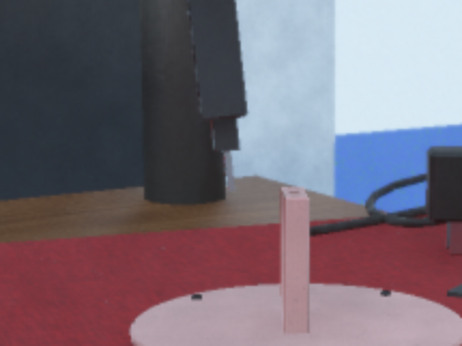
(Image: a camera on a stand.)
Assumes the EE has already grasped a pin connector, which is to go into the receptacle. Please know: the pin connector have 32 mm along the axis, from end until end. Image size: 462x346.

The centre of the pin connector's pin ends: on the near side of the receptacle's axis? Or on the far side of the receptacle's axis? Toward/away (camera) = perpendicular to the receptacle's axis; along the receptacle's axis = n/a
Near side

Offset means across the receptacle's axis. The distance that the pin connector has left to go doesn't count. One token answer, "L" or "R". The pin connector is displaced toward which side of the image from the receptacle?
L

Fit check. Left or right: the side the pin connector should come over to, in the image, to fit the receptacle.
Right

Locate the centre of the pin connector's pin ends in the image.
(230, 188)

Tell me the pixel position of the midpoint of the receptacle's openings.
(294, 192)

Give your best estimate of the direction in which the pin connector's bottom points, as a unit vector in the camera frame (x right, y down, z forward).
[0.09, 0.98, 0.14]

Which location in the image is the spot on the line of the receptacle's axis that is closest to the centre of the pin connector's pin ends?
(294, 180)

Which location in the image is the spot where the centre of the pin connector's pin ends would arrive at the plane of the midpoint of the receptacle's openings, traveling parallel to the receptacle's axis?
(230, 199)

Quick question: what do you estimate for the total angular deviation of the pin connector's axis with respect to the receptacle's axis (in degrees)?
7
